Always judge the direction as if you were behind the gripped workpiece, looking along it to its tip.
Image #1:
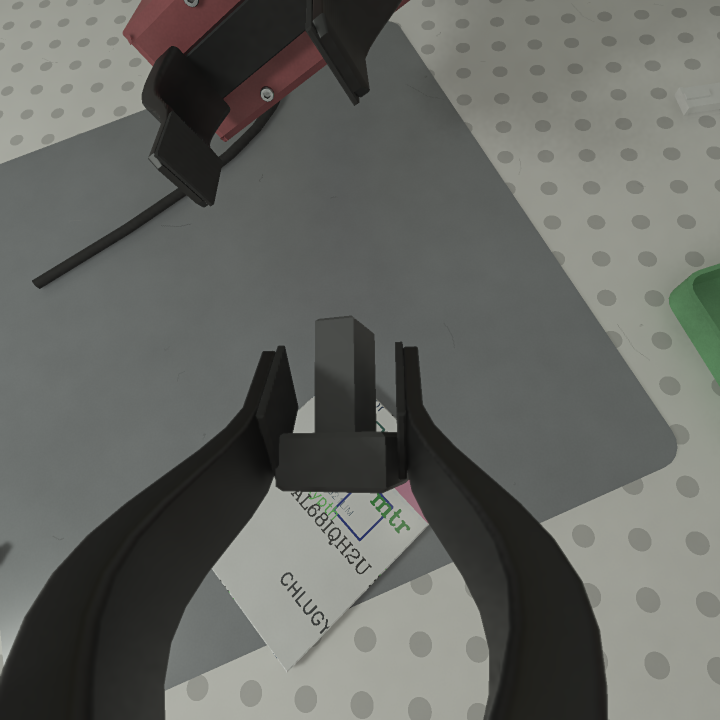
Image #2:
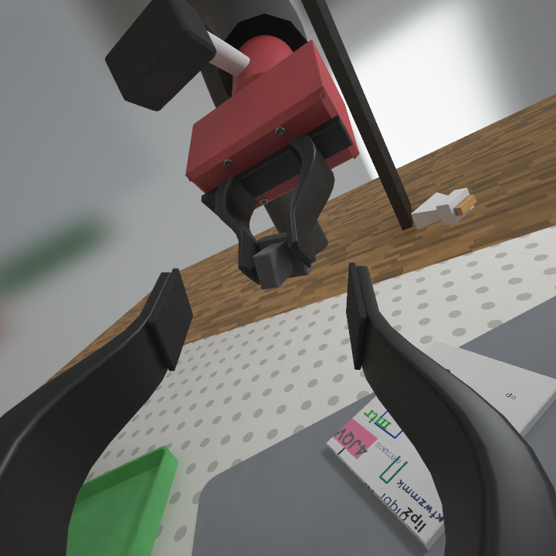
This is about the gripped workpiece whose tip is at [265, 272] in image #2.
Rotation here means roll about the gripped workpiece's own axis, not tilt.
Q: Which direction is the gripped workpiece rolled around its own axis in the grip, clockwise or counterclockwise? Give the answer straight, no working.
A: counterclockwise

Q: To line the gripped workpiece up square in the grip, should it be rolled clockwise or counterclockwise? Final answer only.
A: clockwise

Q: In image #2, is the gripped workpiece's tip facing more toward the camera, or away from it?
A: toward
